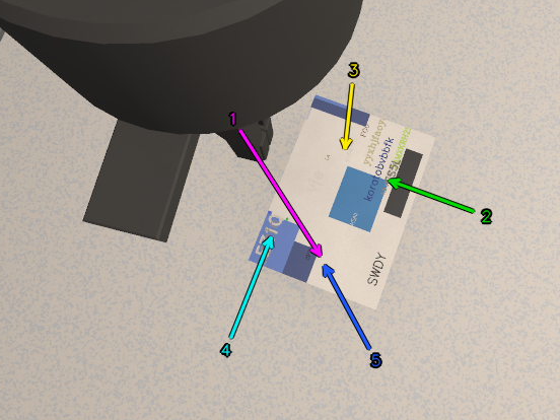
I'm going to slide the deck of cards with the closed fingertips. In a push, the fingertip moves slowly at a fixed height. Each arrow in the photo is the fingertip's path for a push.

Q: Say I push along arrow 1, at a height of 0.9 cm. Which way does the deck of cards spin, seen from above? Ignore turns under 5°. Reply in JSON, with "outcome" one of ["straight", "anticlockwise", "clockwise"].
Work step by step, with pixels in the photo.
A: The push goes from (240, 130) to (319, 254).
In the photo, it goes mostly down.
The center of mass is at (342, 201).
The push's line passes left of the center of mass.
Pushing down, left of the center of mass, turns it counterclockwise.
Answer: {"outcome": "anticlockwise"}
